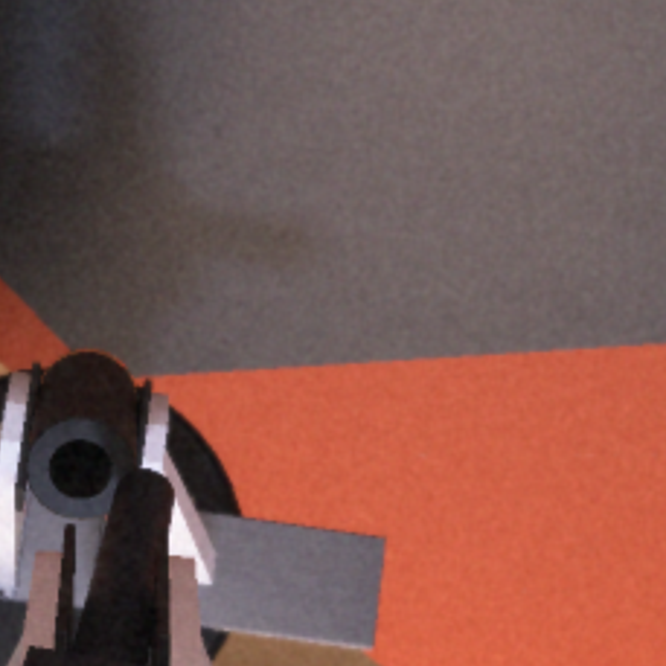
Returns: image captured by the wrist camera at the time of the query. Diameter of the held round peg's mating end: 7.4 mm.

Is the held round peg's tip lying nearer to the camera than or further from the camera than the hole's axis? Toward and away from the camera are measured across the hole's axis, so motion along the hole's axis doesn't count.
Further

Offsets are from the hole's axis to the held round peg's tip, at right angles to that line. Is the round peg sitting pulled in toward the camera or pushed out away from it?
Pushed out away from the camera, 1 mm.

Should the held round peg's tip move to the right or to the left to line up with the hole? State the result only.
Left

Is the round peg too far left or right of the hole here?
right

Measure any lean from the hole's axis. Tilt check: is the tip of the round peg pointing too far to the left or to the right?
right
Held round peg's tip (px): [144, 496]
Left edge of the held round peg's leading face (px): [114, 494]
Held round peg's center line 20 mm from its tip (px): [130, 562]
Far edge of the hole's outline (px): [79, 499]
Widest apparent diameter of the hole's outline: 64 px
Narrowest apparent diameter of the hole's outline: 59 px
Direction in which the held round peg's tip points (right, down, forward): [0.06, -0.40, 0.91]
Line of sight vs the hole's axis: 20°
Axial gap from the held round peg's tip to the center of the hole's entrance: 5 mm
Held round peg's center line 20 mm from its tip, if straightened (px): [145, 563]
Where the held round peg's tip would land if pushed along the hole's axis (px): [144, 482]
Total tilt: 5°
